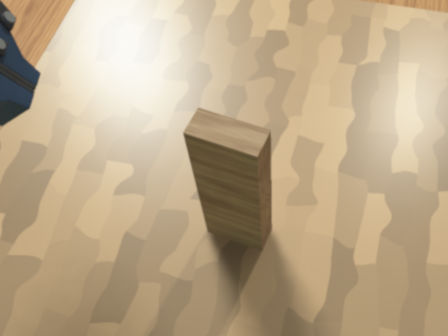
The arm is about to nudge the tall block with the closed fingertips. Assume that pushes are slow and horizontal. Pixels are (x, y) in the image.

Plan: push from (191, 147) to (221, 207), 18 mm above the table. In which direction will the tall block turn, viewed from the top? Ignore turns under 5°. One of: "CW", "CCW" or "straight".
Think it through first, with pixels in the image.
In the image, it goes mostly down.
The center of mass is at (234, 188). Projected to the push's height, it's at (237, 214).
The push's line passes left of the center of mass.
Pushing down, left of the center of mass, turns it counterclockwise.
Answer: CCW
